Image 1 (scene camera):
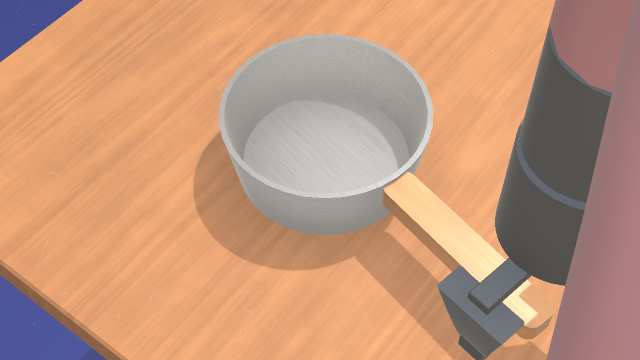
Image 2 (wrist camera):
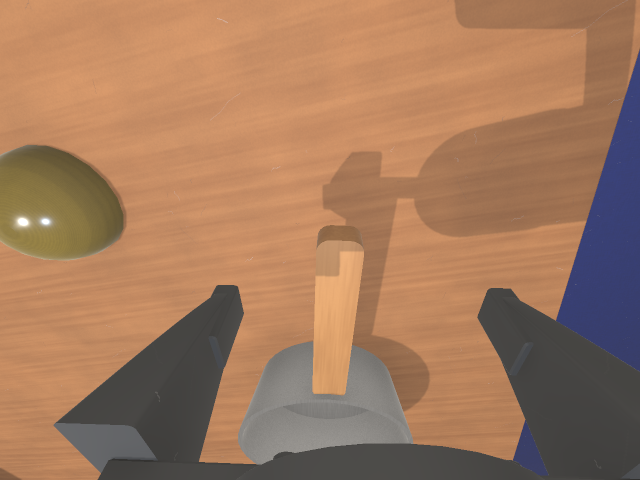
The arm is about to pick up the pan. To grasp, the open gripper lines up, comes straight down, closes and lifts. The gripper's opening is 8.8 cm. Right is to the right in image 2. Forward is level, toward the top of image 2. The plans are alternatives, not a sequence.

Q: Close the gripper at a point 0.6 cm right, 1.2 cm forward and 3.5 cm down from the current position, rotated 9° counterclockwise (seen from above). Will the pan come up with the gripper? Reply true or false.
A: false

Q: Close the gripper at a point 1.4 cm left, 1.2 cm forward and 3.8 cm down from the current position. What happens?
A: It slips out as the fingers close.
